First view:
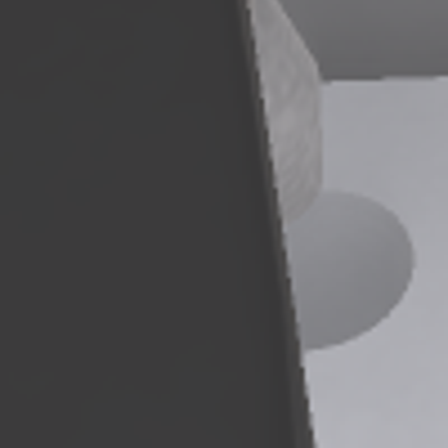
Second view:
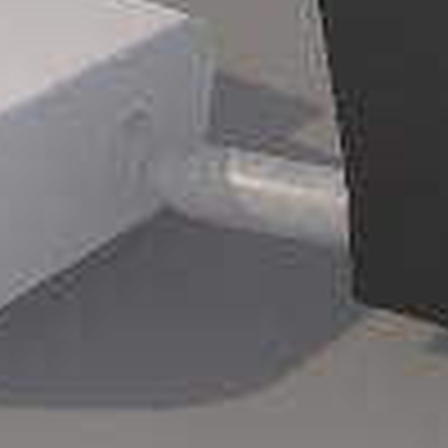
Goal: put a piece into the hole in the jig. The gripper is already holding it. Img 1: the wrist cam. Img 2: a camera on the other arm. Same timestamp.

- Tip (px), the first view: (280, 193)
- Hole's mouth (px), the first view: (311, 267)
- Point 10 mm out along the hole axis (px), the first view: (291, 88)
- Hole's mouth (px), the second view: (128, 149)
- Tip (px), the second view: (148, 169)
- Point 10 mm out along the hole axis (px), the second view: (208, 181)
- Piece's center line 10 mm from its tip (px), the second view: (242, 188)
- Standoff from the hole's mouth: 2 mm
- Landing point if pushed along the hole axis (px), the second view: (133, 163)
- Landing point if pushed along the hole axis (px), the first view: (284, 225)
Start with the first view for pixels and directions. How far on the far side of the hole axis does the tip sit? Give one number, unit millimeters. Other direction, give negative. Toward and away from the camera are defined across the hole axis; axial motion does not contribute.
3
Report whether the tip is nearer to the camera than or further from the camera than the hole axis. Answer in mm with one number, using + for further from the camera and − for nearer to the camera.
3
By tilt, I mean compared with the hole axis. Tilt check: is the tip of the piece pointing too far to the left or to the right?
right
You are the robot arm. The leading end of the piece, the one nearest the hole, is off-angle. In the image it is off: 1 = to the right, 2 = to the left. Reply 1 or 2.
1
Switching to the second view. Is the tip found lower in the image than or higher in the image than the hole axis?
Lower
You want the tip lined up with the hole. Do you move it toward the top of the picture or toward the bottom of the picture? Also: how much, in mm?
Up, 1 mm
